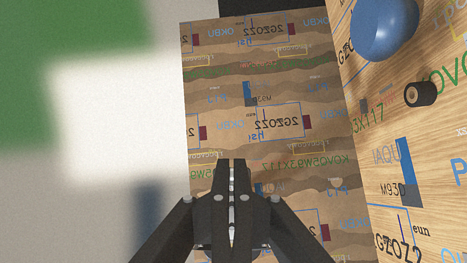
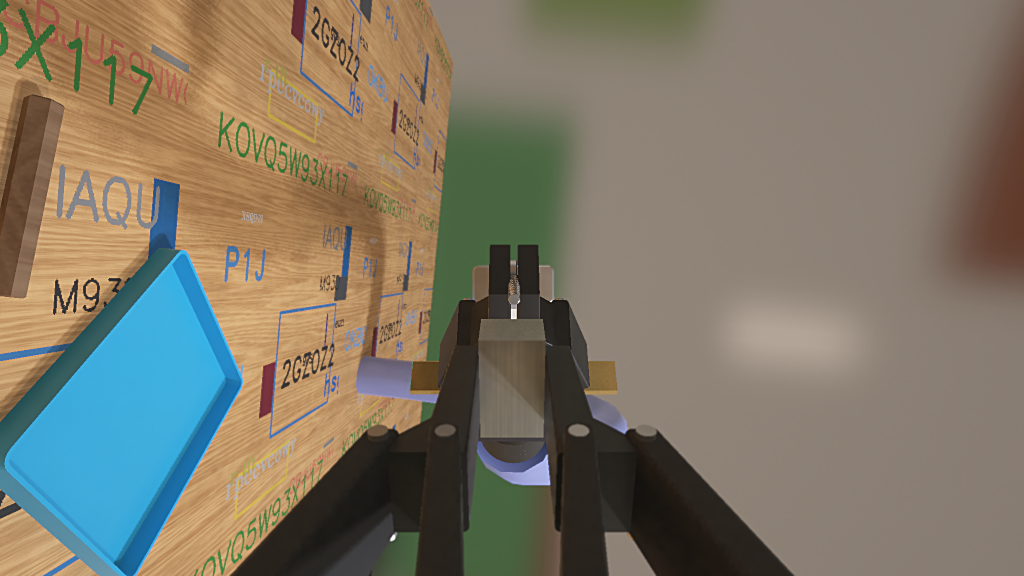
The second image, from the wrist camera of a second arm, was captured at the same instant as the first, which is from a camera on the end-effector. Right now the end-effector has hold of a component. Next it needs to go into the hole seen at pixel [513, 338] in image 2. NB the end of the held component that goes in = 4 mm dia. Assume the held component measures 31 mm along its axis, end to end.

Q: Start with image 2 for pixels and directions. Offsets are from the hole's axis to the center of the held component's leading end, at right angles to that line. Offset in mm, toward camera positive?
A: 8.2 mm
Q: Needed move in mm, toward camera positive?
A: -8.2 mm
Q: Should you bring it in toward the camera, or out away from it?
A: Out away from it
